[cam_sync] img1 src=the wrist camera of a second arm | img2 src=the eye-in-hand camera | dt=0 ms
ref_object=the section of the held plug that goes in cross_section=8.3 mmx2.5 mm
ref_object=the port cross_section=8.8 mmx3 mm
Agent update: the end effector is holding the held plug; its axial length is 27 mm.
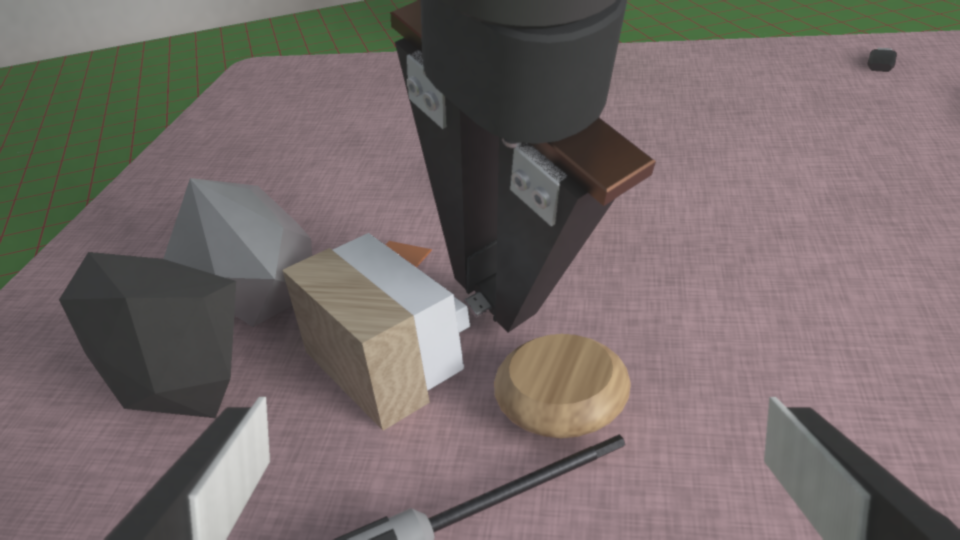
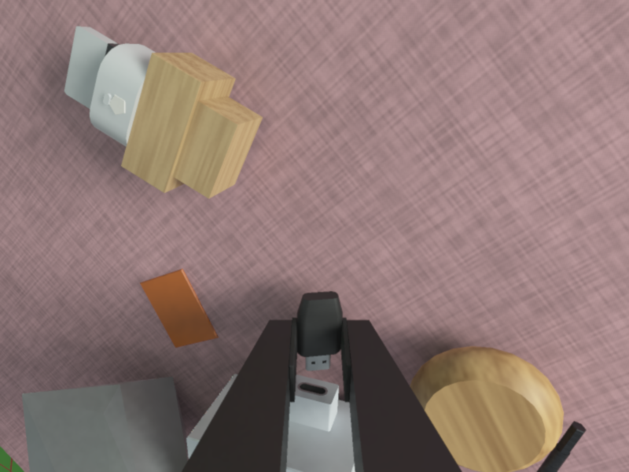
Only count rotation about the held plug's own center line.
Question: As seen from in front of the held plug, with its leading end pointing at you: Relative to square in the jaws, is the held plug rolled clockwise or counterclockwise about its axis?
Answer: clockwise

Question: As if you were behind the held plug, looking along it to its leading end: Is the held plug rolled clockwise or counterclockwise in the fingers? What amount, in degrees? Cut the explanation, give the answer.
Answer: 10° counterclockwise

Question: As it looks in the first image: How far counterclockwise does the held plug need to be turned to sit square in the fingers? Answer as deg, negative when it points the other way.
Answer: 10

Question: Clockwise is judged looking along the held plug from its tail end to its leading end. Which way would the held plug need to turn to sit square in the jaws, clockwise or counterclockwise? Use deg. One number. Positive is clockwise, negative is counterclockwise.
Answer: 10
